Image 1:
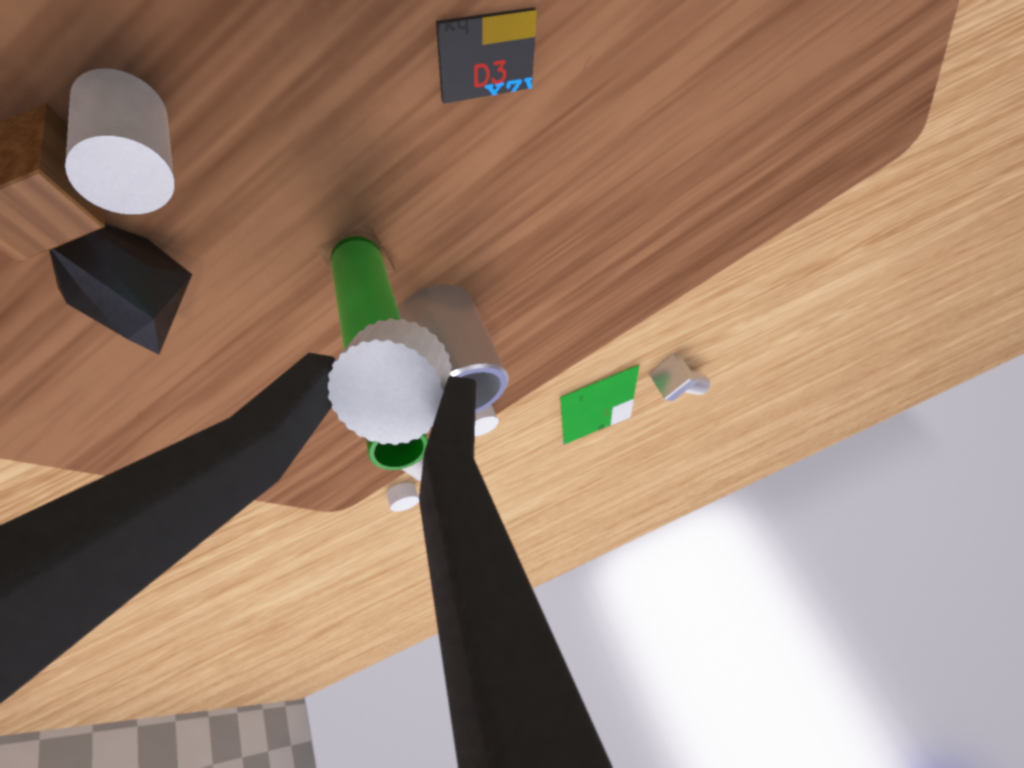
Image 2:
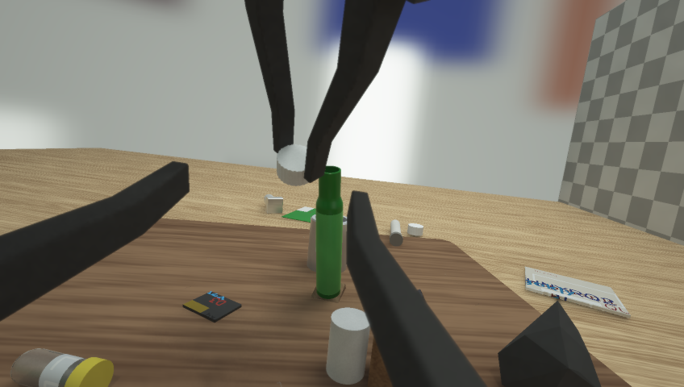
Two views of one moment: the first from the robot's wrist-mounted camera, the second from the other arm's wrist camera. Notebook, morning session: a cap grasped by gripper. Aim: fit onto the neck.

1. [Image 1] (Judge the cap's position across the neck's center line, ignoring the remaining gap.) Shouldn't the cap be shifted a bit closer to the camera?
No

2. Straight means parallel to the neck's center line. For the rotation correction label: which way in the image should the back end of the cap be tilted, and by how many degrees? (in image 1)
Right, 18°

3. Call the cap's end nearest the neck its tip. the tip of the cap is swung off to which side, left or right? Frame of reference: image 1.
right

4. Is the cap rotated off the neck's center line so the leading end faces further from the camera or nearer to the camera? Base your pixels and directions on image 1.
Further

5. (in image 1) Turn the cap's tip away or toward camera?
toward
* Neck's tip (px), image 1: (399, 450)
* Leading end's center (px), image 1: (399, 369)
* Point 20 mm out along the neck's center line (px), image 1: (413, 511)
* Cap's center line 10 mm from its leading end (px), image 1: (388, 389)
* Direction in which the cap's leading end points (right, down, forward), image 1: [0.03, -0.42, 0.91]
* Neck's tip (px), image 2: (330, 169)
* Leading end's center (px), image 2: (295, 172)
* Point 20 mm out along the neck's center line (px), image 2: (330, 140)
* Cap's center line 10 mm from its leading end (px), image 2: (296, 160)
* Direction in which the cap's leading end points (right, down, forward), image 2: [-0.15, 0.65, 0.74]
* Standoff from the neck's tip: 7.6 mm
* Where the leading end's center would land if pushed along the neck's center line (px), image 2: (296, 183)
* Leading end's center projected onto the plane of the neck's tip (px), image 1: (393, 348)
